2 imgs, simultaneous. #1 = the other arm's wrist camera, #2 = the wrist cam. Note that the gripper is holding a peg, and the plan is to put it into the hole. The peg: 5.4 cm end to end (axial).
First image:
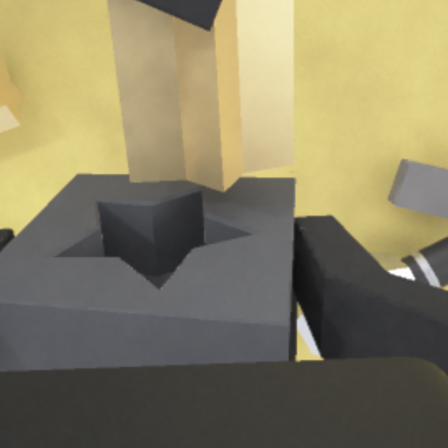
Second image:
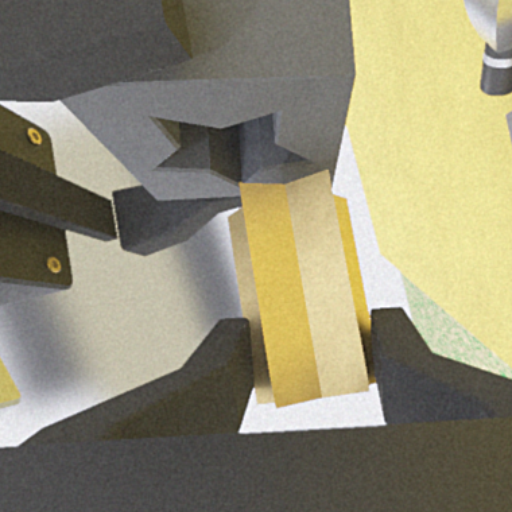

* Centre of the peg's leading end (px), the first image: x=208, y=166
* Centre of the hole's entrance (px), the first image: x=153, y=227
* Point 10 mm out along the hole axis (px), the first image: x=148, y=184
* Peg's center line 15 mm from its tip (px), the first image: x=204, y=97
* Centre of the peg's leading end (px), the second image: x=286, y=199
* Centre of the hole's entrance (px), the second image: x=230, y=154
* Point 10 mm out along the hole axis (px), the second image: x=232, y=193
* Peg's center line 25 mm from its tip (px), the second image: x=302, y=288
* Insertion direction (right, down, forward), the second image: [-0.08, -0.99, 0.08]
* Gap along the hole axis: 8.7 mm
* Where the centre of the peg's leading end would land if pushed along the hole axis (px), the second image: x=284, y=169
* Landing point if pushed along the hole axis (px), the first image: x=210, y=201
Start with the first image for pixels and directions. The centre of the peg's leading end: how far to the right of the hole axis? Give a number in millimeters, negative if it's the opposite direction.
+13.1
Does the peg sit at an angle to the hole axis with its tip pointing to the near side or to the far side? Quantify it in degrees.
6° to the near side
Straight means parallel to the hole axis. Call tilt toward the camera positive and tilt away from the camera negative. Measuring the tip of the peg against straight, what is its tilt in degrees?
+6°
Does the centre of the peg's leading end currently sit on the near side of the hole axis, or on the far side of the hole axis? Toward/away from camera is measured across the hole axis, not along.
Far side
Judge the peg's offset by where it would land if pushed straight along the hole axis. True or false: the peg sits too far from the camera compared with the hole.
True
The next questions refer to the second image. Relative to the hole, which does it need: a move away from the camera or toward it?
toward
